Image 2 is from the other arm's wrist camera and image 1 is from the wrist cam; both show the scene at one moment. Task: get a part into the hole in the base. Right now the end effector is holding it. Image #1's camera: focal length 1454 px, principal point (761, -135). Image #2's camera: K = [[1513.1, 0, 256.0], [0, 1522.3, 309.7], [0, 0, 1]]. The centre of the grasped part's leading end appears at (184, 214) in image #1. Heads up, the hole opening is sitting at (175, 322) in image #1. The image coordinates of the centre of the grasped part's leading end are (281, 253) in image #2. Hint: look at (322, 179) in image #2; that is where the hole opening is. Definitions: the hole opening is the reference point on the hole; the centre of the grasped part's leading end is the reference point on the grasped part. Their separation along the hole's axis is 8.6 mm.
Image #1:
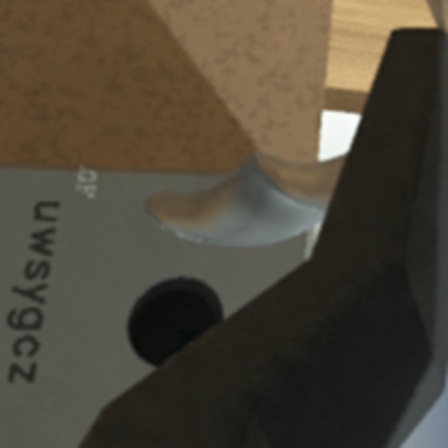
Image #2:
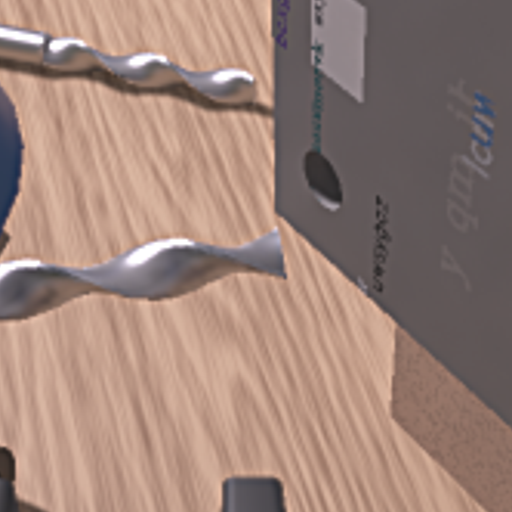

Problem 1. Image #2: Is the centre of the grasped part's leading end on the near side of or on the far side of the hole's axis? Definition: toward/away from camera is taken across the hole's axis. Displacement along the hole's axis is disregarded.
far side
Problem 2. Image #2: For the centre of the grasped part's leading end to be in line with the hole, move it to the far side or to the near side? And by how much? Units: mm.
near side, 7.9 mm
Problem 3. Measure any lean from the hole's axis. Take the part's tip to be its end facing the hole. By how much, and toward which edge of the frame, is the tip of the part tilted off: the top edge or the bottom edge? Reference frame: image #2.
18° toward the bottom edge
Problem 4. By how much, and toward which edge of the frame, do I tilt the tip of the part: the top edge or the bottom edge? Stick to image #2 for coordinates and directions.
18° toward the top edge
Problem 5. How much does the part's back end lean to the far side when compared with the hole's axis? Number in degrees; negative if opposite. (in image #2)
20
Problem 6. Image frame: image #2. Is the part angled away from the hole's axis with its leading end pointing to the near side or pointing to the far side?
near side
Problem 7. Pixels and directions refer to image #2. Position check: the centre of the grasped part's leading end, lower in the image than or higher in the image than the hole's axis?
lower
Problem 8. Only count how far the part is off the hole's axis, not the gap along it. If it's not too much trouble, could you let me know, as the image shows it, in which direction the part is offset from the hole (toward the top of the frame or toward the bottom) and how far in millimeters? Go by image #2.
Toward the bottom of the frame, 7.7 mm
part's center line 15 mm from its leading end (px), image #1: (257, 197)
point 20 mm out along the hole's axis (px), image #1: (177, 314)
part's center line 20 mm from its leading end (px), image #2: (160, 270)
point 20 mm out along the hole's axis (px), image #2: (220, 230)
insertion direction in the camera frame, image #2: [0.82, -0.42, 0.40]
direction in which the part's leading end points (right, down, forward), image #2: [0.99, -0.14, 0.06]
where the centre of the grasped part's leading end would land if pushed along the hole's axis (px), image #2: (323, 232)
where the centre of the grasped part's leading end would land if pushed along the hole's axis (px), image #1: (183, 222)
